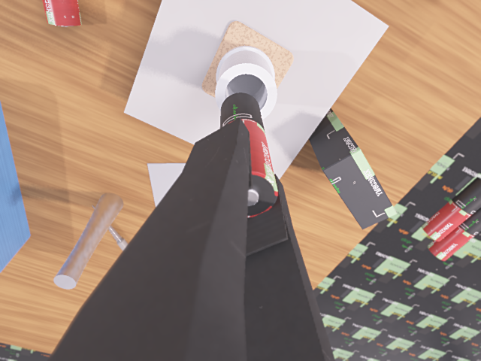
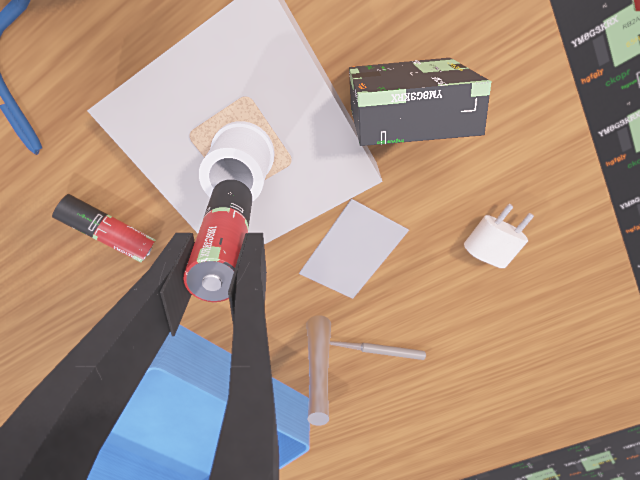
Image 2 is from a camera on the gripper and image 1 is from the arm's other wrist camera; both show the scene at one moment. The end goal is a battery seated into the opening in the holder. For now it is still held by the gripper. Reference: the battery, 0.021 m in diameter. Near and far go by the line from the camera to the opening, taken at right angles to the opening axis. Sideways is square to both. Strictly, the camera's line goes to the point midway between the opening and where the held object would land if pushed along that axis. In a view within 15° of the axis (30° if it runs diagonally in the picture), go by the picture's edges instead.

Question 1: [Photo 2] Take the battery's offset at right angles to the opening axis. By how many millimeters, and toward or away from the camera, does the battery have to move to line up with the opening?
4 mm toward the camera.
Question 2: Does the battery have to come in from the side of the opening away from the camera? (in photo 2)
Yes
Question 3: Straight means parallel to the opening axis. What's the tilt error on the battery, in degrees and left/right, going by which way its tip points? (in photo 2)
4.0° left
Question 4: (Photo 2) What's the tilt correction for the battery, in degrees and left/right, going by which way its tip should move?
4.0° right
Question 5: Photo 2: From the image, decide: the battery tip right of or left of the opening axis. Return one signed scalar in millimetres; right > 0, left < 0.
4
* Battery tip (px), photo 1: (240, 111)
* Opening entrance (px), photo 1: (246, 95)
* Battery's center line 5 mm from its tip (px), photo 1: (240, 115)
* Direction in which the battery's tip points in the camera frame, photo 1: [-0.04, -0.59, 0.81]
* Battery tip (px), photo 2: (232, 197)
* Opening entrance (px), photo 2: (231, 178)
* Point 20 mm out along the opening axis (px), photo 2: (223, 195)
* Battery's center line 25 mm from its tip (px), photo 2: (226, 221)
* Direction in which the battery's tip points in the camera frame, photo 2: [-0.08, -0.52, 0.85]
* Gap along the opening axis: 12 mm
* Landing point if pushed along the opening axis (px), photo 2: (236, 187)
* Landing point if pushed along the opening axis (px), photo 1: (240, 103)
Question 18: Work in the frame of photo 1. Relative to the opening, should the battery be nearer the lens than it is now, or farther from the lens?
Nearer
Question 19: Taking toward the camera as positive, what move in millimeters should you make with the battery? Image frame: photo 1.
4 mm
